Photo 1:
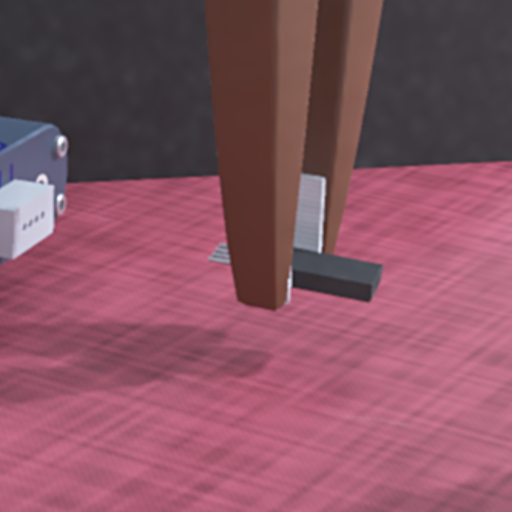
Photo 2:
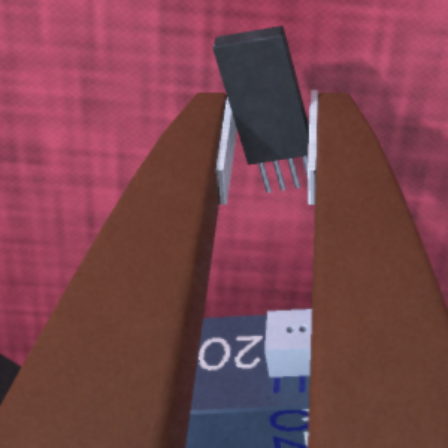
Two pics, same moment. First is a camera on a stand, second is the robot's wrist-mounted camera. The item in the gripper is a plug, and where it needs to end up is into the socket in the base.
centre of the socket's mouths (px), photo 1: (33, 221)
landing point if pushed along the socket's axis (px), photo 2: (309, 327)
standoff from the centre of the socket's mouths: 36.4 mm

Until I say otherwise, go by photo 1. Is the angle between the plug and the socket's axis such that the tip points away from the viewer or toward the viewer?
toward
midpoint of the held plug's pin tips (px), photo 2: (290, 187)
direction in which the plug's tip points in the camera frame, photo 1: [-0.97, -0.18, 0.15]
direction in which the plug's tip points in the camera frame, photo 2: [0.19, 0.85, 0.48]
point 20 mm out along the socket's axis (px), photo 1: (131, 237)

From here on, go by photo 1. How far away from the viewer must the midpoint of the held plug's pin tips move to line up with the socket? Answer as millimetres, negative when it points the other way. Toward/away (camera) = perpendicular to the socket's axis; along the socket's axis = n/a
-0.1
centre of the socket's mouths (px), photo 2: (309, 328)
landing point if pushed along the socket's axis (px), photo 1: (33, 222)
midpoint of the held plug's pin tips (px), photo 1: (214, 252)

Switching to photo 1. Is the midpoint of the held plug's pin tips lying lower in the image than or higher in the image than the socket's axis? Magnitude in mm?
lower, 0.2 mm
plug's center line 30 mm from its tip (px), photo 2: (248, 39)
